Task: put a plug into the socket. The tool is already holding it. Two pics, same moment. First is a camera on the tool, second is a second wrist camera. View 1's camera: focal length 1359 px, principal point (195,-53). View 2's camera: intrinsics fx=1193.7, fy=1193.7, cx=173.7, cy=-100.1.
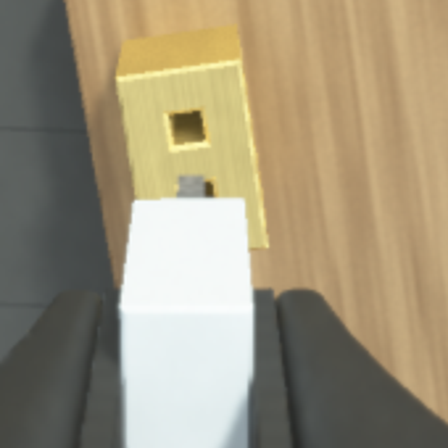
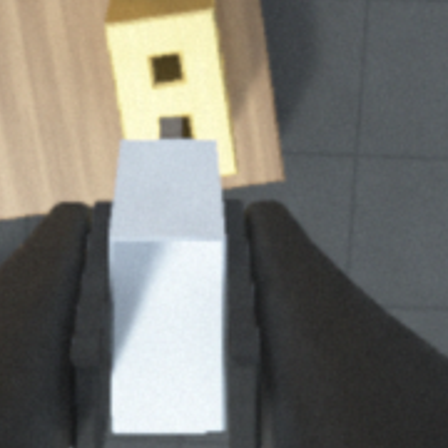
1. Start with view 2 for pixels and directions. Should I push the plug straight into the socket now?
Not yet. Roll the plug 8.2 degrees anticlockwise, as seen from its tail end. Then guide it straight in.
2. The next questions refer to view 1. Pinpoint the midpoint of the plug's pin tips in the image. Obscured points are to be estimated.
(191,227)
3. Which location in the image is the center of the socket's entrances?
(192,165)
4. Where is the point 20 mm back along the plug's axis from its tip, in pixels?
(189,328)
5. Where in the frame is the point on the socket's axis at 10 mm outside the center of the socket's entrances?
(192,201)
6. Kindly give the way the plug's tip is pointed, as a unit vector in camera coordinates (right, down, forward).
[0.01, -0.20, 0.98]
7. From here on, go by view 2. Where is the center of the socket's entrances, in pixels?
(172,101)
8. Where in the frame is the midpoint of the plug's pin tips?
(171,161)
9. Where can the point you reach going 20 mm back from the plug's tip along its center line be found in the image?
(169,252)
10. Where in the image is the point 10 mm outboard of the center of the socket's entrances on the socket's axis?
(171,133)
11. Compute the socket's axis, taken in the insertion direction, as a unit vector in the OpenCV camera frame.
[0.01, -0.20, 0.98]
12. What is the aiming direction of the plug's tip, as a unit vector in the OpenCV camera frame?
[0.01, -0.20, 0.98]
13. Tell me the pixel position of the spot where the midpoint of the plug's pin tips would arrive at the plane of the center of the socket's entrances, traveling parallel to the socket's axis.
(172,103)
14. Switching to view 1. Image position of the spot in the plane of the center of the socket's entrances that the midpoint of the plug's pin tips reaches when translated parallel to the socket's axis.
(192,162)
